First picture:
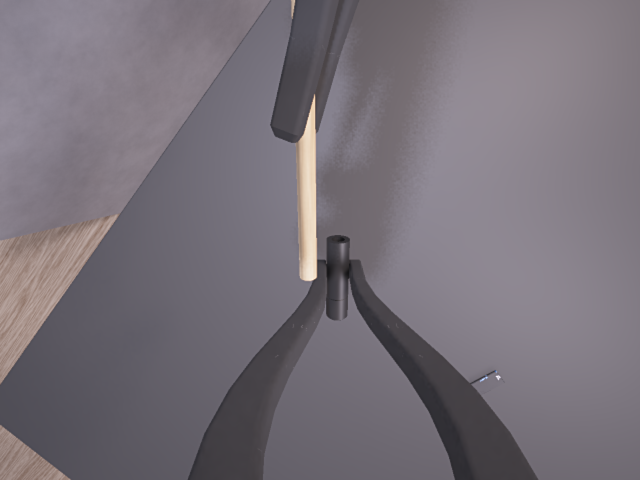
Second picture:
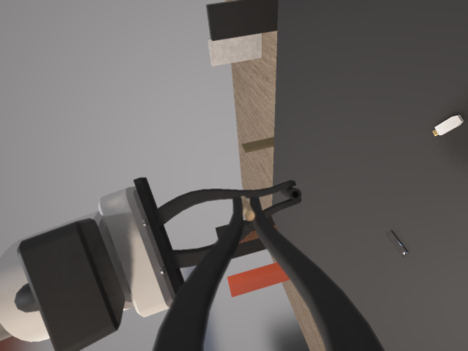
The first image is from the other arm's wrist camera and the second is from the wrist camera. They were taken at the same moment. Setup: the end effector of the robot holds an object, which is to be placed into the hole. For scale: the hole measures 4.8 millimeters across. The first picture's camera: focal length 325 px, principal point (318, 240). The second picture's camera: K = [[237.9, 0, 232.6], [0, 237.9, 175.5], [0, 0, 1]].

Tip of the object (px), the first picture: (308, 276)
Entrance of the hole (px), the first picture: (338, 239)
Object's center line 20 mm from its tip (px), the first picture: (306, 199)
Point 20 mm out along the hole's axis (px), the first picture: (339, 183)
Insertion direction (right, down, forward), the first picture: [0.01, 0.93, 0.37]
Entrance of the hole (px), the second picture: (295, 194)
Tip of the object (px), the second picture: (243, 199)
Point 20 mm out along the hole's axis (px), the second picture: (304, 197)
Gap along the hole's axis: 3 mm
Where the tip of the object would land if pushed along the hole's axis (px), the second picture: (243, 198)
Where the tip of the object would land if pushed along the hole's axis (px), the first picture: (308, 288)

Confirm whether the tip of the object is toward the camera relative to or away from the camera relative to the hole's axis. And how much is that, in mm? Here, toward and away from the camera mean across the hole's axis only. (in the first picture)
34 mm toward

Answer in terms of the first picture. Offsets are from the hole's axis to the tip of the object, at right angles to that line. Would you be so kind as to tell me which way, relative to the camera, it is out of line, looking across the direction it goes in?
Toward the camera

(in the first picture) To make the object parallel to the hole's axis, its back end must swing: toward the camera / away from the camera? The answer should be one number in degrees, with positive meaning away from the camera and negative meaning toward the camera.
0

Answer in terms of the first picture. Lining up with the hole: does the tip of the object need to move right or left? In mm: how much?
9 mm right
